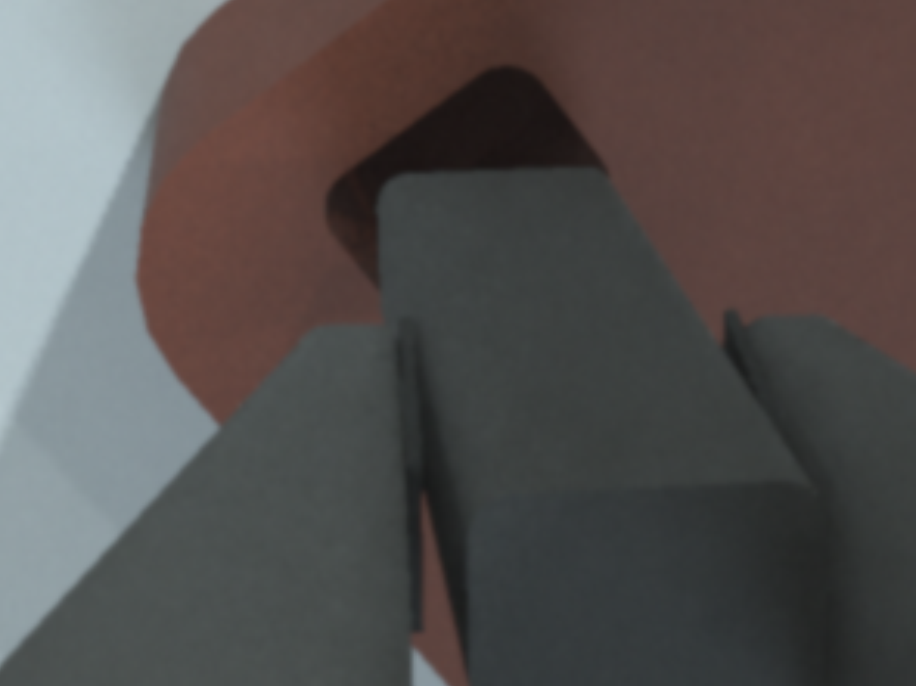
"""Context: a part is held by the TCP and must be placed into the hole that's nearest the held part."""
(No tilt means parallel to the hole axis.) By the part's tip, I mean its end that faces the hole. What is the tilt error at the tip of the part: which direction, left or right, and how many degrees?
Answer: Left, 3°

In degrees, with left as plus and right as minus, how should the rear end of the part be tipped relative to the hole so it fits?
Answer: +3°

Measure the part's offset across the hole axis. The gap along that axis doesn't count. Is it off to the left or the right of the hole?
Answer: right

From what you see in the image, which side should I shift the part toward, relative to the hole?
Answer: The left

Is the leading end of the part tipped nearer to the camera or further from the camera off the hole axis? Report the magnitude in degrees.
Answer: 5 degrees further

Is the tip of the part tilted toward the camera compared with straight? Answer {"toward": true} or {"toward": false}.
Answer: {"toward": false}

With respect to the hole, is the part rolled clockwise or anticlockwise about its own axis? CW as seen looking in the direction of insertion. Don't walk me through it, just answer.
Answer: clockwise

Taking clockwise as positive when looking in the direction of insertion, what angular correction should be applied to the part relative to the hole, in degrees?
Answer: -36°

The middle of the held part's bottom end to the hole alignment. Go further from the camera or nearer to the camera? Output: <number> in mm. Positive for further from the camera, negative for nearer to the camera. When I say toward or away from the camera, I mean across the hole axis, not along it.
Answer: -1.4

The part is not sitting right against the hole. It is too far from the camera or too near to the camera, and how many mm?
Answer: Too far from the camera, by 1.4 mm.

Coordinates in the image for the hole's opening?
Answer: (467,198)

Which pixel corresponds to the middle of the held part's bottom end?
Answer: (497,252)

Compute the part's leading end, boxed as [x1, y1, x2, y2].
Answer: [377, 165, 615, 337]

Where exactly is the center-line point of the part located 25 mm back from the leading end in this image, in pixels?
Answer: (547,368)

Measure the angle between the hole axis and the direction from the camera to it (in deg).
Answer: 20

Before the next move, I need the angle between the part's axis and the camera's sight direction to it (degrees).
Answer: 16

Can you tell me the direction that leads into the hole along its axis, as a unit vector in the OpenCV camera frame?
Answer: [-0.04, -0.39, 0.92]

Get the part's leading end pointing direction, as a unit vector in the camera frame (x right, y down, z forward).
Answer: [-0.07, -0.30, 0.95]

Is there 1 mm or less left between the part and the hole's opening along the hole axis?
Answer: no

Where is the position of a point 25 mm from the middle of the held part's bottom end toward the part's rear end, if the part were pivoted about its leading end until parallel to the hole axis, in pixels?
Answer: (532,411)

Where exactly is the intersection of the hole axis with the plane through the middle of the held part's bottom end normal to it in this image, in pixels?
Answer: (474,236)

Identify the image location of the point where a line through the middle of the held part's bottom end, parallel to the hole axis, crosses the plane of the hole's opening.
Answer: (489,214)
